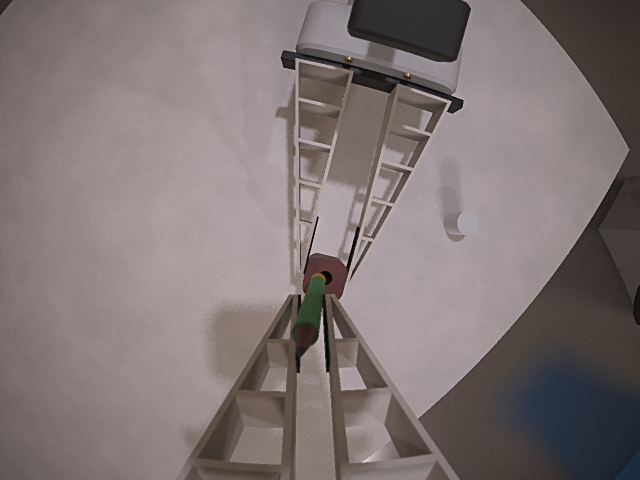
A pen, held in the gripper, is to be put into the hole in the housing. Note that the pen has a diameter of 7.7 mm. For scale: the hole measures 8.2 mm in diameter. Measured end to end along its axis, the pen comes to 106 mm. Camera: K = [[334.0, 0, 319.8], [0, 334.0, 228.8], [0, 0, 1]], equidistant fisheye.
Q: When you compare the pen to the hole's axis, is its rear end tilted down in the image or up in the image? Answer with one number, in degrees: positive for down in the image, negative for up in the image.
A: -0.1

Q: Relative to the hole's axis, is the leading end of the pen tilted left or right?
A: Right

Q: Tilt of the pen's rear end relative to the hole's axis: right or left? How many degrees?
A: Left, 3.6 degrees

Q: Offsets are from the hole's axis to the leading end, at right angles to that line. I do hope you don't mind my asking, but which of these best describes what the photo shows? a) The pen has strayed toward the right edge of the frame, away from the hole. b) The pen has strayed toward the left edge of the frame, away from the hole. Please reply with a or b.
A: b

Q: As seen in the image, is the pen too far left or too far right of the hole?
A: Too far left

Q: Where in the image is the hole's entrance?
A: (325, 278)

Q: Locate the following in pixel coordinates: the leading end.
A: (318, 279)

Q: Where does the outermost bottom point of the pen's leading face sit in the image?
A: (318, 284)

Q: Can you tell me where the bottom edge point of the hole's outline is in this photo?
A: (325, 285)

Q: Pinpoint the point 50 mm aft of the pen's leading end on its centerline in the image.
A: (313, 301)

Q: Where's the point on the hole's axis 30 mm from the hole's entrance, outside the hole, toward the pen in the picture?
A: (327, 288)

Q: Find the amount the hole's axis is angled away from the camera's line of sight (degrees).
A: 10.0 degrees

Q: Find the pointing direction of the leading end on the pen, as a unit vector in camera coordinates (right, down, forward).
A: [0.04, -0.02, 1.00]

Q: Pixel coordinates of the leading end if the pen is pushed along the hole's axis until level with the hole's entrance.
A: (318, 278)

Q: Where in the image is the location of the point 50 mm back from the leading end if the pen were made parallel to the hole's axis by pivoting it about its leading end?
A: (321, 301)

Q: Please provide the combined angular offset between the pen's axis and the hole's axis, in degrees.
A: 3.7 degrees
